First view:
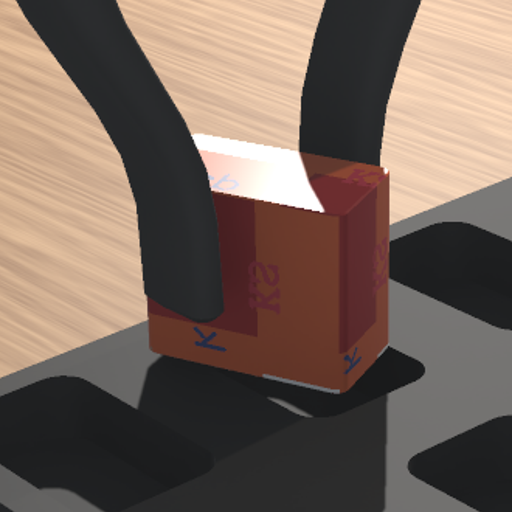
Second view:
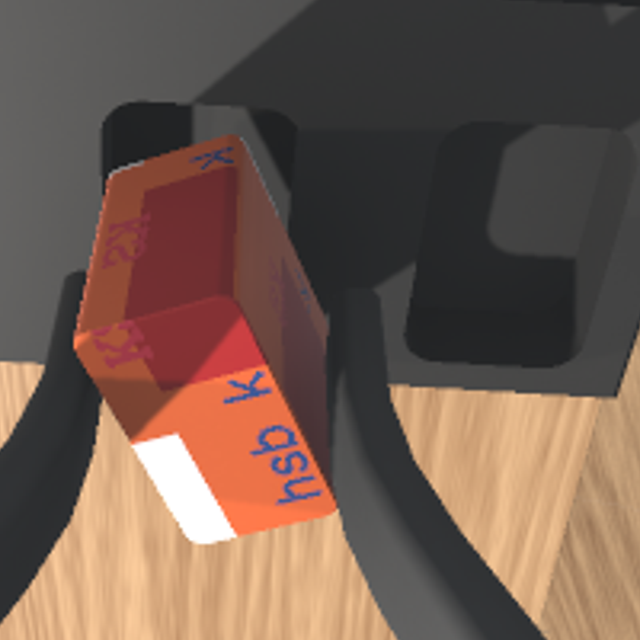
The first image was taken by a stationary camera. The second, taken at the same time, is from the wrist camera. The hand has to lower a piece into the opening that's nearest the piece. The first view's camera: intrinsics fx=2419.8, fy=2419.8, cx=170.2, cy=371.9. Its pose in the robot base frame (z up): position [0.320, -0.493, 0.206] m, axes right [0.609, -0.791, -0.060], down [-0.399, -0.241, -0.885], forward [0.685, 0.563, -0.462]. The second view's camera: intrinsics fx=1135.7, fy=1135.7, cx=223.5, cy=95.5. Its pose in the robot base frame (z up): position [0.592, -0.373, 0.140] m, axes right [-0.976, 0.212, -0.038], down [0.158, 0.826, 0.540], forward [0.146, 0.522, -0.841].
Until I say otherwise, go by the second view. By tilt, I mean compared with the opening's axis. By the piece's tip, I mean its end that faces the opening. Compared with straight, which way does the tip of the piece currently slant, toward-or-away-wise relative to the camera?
Away from the camera
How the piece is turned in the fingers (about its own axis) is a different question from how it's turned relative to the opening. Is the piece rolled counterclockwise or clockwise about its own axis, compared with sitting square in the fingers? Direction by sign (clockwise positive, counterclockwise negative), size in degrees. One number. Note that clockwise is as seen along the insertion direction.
-24
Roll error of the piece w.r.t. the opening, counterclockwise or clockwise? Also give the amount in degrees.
Counterclockwise, 24 deg
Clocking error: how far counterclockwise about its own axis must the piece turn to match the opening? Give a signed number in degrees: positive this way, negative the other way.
-24
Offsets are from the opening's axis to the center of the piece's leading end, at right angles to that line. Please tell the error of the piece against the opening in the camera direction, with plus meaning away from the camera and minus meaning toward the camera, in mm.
+1.9 mm
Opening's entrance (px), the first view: (292,352)
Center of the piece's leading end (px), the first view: (268,347)
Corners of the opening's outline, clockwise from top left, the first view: (151,335), (270,288), (439,370), (317,424)
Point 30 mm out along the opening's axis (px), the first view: (286,194)
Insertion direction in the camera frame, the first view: [0.06, 0.88, 0.46]
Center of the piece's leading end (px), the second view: (221,254)
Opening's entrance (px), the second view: (197,235)
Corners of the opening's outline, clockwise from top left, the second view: (100,98), (305,110), (280,352), (104,342)
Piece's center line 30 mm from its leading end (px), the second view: (212,410)
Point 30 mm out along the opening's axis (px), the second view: (182,393)
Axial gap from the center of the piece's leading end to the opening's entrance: 1.7 mm
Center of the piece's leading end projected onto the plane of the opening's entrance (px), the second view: (222,247)
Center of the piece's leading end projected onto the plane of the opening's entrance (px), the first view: (268,356)
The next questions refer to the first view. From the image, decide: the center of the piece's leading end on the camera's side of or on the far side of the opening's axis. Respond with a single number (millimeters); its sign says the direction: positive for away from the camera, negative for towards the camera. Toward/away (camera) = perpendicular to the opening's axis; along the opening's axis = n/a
-0.8
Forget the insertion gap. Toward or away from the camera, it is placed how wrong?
Too much toward the camera
